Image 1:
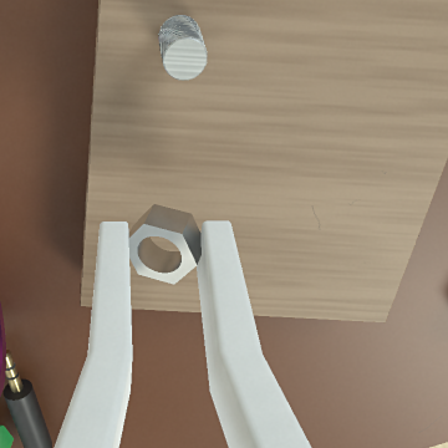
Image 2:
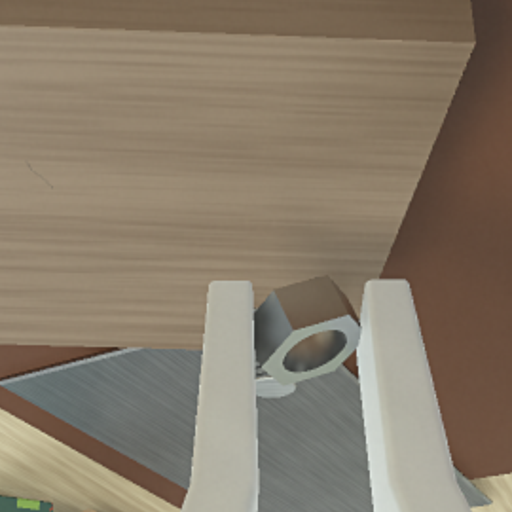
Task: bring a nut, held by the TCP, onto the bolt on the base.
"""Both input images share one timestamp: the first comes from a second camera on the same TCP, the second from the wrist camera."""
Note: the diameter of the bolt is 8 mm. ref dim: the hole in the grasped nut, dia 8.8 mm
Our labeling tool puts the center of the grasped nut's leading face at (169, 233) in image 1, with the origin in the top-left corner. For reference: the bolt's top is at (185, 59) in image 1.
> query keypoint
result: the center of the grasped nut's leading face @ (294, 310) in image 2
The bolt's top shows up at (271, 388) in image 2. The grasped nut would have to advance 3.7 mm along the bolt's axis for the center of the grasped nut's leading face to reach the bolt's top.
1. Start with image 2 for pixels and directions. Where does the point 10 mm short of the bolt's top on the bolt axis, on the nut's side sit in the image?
(273, 447)
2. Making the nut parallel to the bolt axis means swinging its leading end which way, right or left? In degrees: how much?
Right, 21°
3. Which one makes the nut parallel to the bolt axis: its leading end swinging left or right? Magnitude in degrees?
Right, 21°
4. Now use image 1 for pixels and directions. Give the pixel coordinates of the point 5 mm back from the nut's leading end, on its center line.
(162, 249)
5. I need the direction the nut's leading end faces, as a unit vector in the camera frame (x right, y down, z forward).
[0.37, -0.64, 0.67]
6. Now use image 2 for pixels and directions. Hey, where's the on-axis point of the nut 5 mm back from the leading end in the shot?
(309, 340)
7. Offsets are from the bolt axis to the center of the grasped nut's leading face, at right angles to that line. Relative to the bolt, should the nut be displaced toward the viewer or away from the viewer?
Away from the viewer
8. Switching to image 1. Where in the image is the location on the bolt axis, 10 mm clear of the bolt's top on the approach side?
(190, 81)
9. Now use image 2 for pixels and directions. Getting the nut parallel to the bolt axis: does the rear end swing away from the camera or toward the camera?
Away
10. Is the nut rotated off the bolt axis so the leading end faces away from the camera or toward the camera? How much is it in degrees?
Away, 5°
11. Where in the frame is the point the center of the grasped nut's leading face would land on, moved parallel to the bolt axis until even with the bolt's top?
(293, 285)
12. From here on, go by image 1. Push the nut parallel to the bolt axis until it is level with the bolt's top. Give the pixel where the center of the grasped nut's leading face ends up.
(168, 223)
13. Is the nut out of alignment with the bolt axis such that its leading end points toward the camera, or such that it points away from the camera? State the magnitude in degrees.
Toward, 2°
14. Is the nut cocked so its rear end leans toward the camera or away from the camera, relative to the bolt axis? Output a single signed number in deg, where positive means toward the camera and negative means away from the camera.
-2
